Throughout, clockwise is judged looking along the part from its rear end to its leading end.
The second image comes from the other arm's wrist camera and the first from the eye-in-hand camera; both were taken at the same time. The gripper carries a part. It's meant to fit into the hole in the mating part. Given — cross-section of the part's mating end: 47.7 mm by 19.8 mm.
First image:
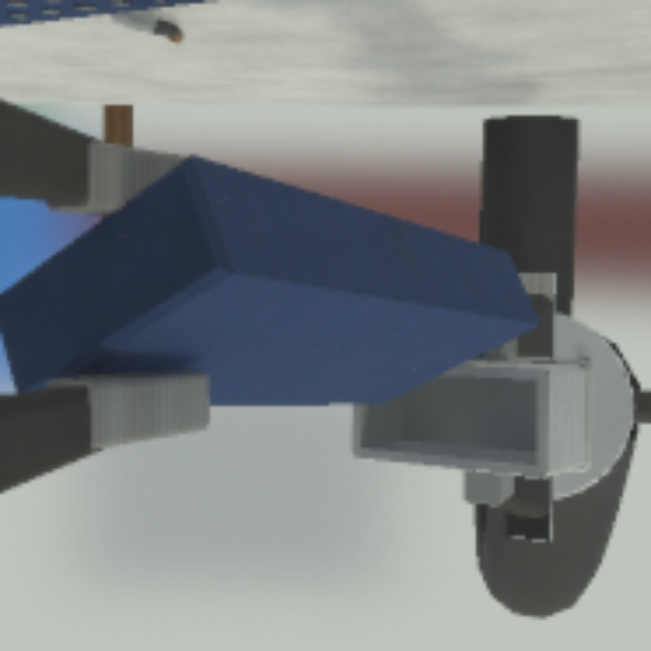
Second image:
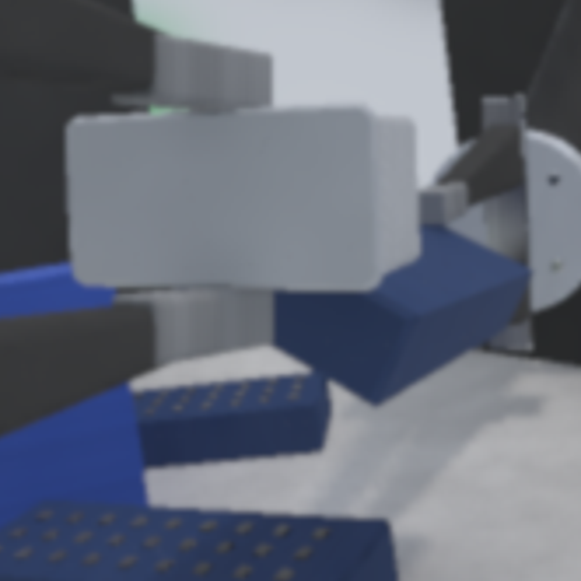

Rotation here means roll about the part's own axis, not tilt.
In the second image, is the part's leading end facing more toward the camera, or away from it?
toward
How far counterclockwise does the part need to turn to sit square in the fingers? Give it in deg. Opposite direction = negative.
-27
